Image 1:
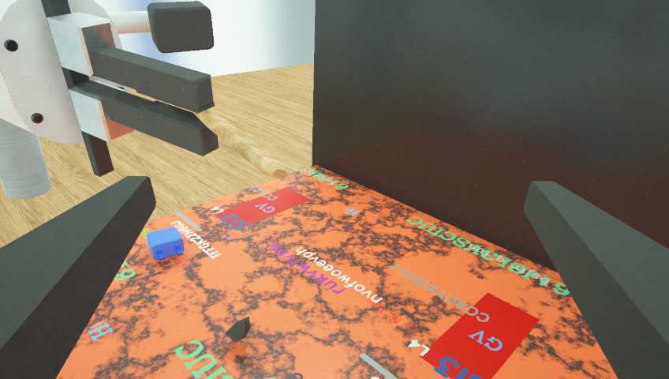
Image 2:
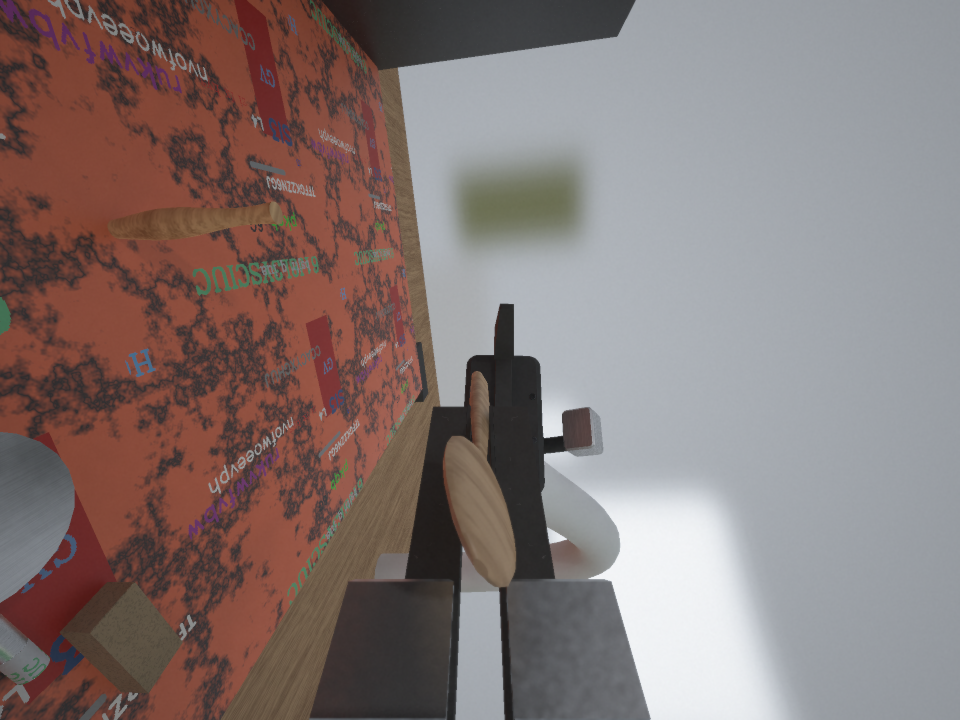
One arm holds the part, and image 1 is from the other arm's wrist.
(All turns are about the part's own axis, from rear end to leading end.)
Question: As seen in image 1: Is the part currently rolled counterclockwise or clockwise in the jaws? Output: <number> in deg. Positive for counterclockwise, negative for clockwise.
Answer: -31
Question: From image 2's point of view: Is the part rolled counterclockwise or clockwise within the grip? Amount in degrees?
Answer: counterclockwise, 31°
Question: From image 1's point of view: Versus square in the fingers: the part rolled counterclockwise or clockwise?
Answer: clockwise
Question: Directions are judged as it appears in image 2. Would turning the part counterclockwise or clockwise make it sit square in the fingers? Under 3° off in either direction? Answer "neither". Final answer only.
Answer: clockwise
